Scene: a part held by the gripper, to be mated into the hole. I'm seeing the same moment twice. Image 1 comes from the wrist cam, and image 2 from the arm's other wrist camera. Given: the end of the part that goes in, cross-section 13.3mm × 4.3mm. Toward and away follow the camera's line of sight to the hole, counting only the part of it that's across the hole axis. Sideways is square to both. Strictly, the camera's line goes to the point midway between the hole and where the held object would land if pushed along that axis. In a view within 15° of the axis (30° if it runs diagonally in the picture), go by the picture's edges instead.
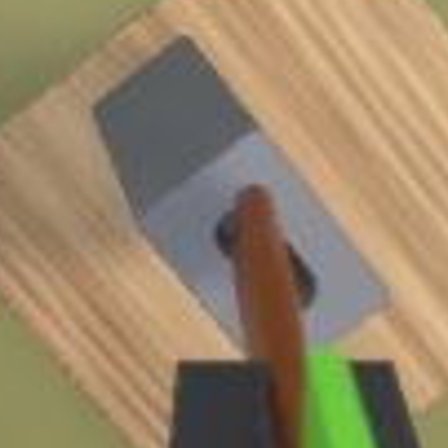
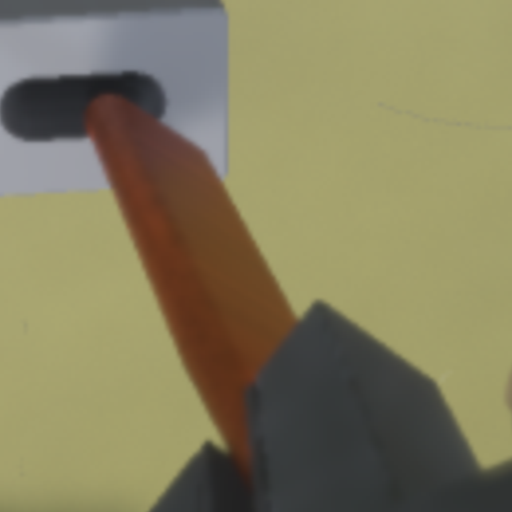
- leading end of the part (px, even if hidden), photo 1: x=250, y=231
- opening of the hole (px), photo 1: x=266, y=261
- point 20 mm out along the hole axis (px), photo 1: x=298, y=313
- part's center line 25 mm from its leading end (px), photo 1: x=264, y=294
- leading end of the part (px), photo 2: x=138, y=123
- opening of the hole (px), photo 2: x=82, y=106
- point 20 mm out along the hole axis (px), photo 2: x=107, y=223
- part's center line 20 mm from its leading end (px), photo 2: x=187, y=225
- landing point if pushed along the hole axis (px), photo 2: x=135, y=112
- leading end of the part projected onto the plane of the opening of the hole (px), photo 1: x=247, y=226

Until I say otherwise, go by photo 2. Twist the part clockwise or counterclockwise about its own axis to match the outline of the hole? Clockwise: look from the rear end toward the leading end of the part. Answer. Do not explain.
counterclockwise

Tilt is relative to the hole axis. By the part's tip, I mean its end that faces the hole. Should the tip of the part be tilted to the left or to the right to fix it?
The tip should be tilted to the right.

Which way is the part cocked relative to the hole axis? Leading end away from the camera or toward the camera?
away

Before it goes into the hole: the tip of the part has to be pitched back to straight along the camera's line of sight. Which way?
Toward the lens
